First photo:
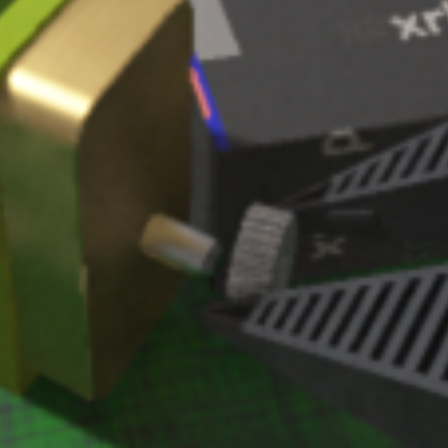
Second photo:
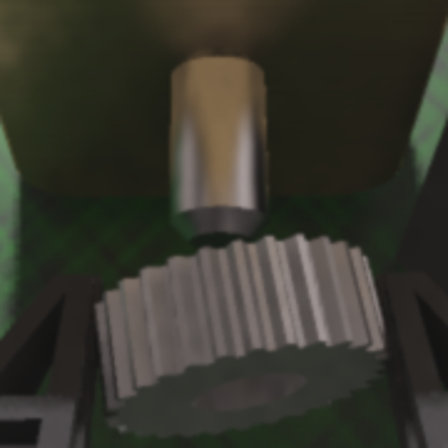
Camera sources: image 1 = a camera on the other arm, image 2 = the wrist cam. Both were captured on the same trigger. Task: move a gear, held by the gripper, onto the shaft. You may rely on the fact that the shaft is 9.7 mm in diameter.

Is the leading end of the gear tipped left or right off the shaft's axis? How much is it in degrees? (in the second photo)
Left, 10°
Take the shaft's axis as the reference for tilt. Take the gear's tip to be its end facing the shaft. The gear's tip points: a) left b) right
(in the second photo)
a
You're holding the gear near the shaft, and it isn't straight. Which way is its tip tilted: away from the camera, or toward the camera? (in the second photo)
away
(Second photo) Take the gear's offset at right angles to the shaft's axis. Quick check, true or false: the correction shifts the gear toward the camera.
False
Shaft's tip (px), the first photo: x=218, y=263
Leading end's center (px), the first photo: x=242, y=261
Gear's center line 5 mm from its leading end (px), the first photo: x=265, y=267
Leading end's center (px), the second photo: x=231, y=291
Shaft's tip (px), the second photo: x=220, y=241
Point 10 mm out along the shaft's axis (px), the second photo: x=221, y=354
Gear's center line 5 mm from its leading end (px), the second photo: x=242, y=348
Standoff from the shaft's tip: 5.4 mm
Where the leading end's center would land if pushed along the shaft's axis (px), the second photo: x=230, y=231
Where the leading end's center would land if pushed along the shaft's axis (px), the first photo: x=220, y=251
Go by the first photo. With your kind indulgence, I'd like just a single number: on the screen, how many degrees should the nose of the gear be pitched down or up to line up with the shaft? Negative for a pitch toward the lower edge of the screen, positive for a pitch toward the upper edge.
+9°
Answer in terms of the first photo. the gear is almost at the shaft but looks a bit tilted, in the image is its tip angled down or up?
its tip is angled down.
